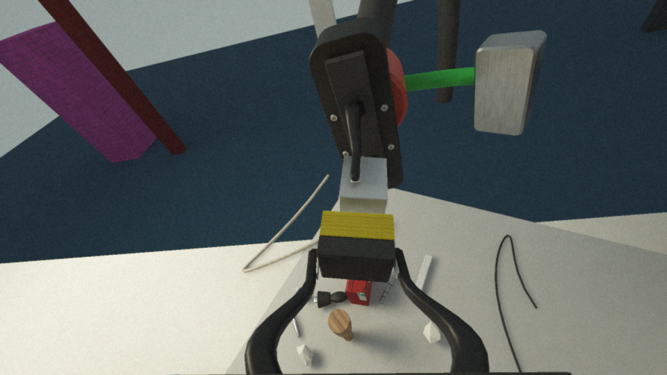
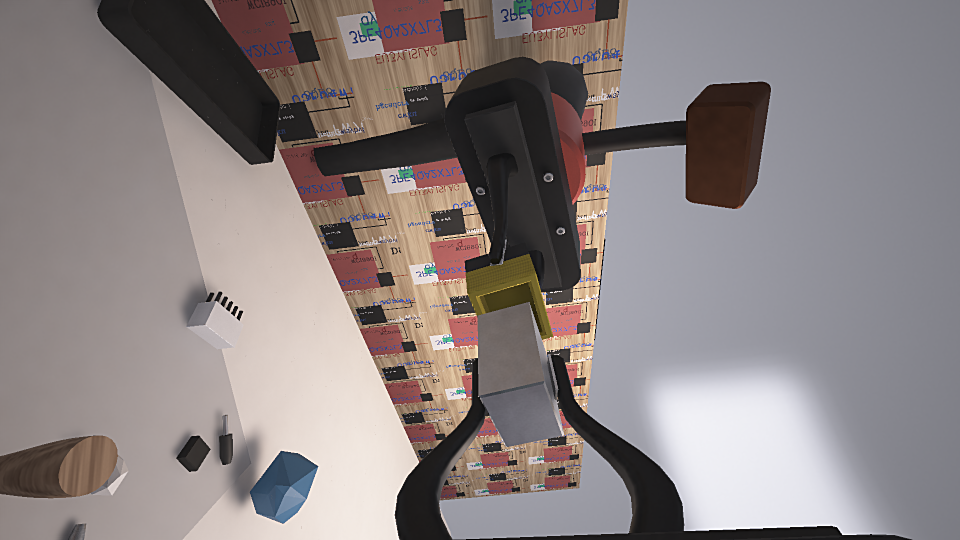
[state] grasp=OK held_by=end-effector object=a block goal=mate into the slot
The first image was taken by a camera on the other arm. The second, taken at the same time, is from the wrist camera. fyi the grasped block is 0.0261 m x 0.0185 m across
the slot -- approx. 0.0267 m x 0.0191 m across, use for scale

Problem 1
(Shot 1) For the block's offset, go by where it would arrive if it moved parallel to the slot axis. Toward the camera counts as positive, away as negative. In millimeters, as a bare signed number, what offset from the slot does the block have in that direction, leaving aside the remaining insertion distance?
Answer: -1.0

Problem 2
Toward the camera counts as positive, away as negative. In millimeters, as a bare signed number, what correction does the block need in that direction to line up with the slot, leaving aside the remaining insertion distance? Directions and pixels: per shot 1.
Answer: 1.0

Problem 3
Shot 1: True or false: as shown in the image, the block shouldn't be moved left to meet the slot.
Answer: False

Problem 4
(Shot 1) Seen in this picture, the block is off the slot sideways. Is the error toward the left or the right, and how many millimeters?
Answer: Toward the right, 2.3 mm

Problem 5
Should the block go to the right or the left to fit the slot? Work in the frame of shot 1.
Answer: It should go to the left.

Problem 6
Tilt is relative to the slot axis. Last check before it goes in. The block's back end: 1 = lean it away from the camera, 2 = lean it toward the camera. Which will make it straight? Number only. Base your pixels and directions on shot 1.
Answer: 2

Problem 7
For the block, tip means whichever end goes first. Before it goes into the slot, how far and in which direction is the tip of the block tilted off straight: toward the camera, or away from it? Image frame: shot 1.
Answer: 3° toward the camera
